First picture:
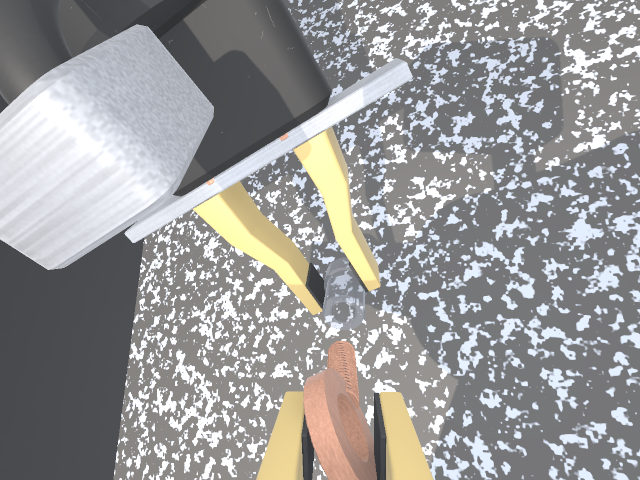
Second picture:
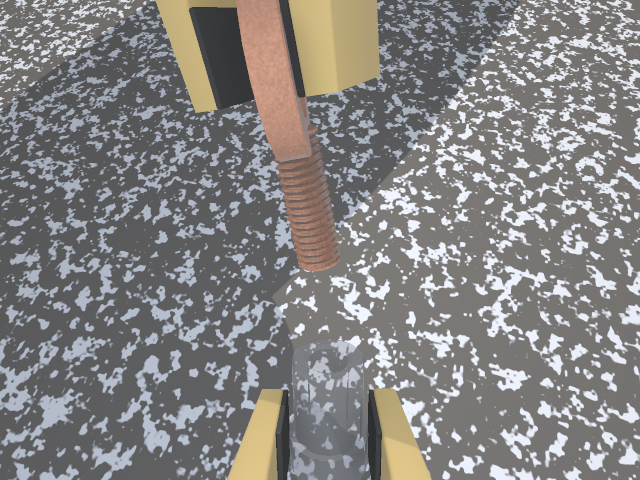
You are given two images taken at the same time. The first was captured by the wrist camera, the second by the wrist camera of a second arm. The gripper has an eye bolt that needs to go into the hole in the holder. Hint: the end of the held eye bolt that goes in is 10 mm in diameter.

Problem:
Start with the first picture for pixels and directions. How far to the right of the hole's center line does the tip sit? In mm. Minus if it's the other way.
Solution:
0.6
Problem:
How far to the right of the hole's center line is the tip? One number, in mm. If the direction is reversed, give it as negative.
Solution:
0.6
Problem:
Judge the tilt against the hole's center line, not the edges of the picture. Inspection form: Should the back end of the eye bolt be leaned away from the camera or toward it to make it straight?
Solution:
The back end should be leaned 13° away from the camera.
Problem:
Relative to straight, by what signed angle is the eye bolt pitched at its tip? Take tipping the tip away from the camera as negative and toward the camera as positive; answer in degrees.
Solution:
-13°
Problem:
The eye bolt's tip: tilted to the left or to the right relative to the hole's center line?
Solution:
Left
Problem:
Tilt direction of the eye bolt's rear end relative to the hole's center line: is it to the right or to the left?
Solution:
Right
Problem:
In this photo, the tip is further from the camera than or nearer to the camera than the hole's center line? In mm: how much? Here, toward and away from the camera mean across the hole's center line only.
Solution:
Nearer, 2.2 mm
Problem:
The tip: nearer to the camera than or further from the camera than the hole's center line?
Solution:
Nearer
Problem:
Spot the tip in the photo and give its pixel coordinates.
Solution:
(341, 352)
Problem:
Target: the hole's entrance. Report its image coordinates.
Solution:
(343, 313)
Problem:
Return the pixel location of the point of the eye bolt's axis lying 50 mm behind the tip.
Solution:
(343, 463)
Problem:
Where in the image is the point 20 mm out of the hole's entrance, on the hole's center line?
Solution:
(340, 345)
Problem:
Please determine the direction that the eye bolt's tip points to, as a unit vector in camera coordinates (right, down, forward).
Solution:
[0.05, -0.21, 0.98]
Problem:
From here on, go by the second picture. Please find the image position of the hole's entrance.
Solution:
(327, 357)
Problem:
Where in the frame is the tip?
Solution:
(319, 260)
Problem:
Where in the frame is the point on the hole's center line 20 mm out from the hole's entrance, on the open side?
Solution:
(327, 284)
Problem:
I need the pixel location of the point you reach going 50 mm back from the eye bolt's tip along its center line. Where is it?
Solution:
(266, 6)
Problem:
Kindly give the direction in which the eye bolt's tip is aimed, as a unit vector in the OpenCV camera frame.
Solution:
[0.18, 0.88, 0.43]
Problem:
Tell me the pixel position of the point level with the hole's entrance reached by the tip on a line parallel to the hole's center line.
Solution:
(321, 361)
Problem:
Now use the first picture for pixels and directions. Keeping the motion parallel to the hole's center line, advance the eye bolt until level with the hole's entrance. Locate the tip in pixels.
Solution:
(345, 309)
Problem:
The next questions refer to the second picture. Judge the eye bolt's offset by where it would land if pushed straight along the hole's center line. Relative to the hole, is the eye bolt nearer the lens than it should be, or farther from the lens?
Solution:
Nearer
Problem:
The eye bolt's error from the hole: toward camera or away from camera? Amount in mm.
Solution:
Toward camera, 1.5 mm.
